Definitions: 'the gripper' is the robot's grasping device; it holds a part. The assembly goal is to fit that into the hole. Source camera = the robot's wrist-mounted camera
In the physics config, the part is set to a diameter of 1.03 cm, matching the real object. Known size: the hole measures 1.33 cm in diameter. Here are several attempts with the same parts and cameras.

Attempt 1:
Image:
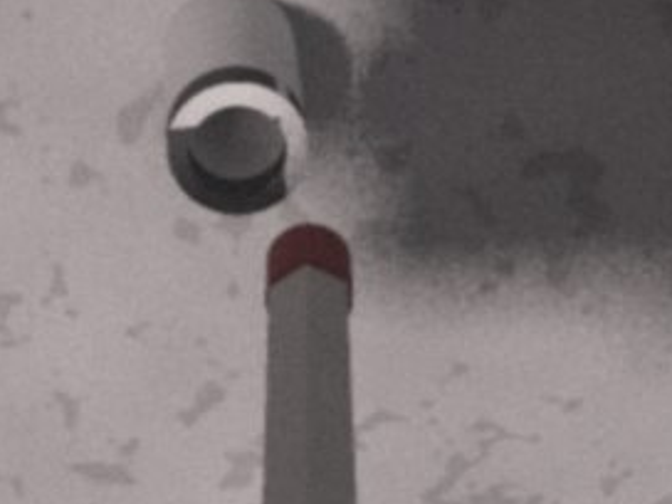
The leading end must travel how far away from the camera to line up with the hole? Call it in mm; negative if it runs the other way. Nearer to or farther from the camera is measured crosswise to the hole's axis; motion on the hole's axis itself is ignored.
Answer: 0.7
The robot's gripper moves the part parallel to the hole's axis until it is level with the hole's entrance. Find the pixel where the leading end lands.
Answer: [293, 141]

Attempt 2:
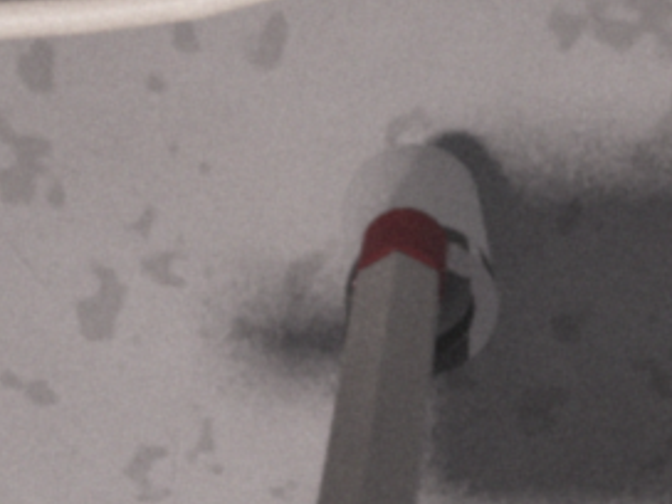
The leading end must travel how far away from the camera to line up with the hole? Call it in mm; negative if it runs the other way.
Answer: 9.9
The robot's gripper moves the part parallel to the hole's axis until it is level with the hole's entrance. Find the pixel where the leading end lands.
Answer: [405, 240]

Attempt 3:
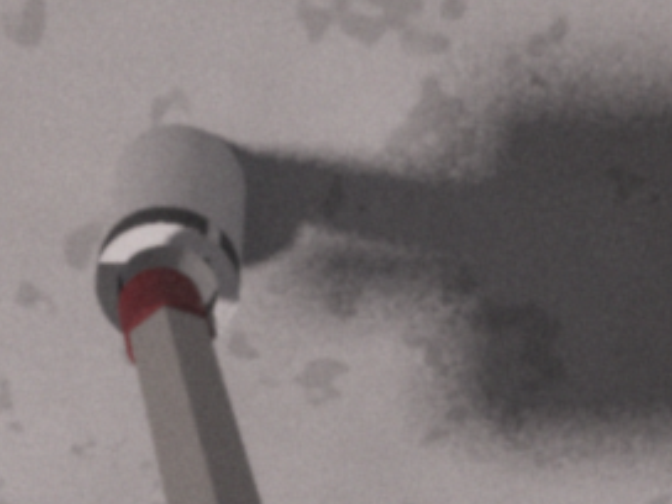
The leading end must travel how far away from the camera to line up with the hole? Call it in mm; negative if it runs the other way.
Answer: 5.6
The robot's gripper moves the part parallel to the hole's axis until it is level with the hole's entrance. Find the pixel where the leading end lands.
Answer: [165, 251]

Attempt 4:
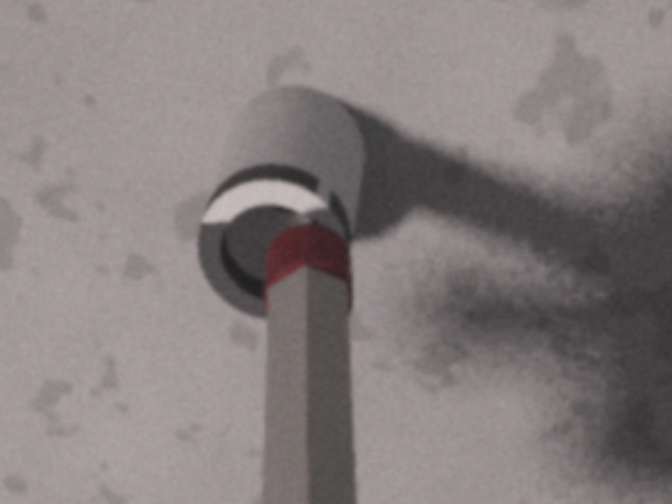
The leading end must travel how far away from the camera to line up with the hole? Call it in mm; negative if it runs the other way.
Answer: 3.0
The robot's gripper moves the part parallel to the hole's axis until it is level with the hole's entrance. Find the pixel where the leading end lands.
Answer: [312, 240]

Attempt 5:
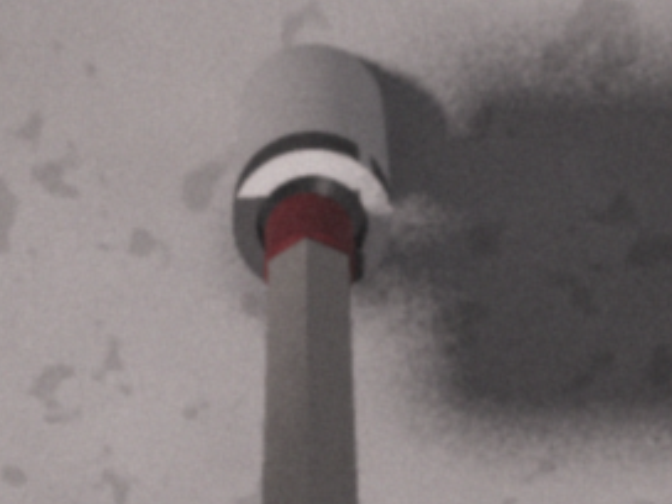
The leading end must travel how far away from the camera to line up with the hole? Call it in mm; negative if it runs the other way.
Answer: -0.1
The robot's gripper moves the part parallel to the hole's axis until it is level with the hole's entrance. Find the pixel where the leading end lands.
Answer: [309, 227]
